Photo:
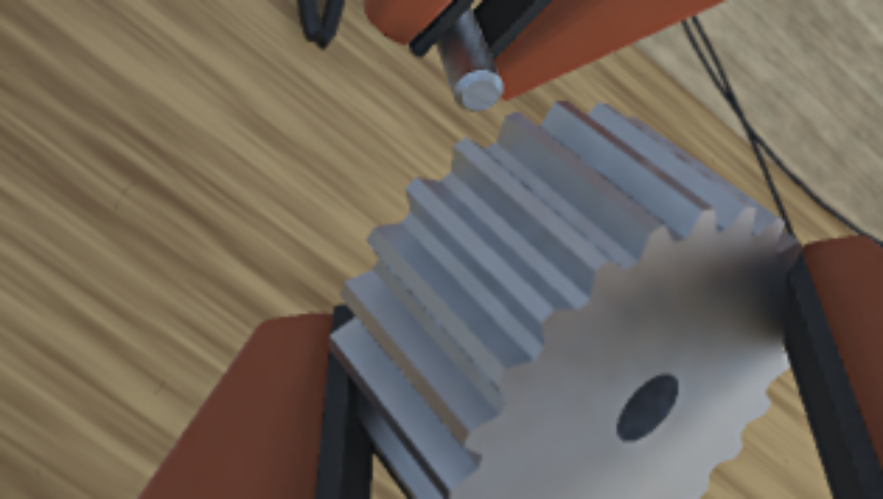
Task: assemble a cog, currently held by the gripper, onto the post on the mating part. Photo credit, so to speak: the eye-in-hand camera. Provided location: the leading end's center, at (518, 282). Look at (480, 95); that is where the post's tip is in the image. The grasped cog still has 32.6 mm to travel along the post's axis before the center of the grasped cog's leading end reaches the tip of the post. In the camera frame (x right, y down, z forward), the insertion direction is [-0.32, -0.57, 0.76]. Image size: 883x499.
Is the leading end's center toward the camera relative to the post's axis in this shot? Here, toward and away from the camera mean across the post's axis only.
Yes
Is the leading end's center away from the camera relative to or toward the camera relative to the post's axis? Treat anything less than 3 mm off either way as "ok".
Toward
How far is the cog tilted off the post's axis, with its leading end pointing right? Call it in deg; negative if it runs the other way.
-20
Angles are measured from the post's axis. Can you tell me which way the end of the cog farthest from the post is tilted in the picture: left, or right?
Right
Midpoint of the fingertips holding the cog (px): (573, 305)
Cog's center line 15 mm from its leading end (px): (624, 384)
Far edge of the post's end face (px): (484, 109)
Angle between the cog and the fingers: 31°
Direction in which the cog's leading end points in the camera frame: [-0.63, -0.43, 0.65]
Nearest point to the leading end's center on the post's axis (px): (557, 299)
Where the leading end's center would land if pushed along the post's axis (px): (447, 76)
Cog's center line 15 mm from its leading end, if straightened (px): (565, 417)
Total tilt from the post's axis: 20°
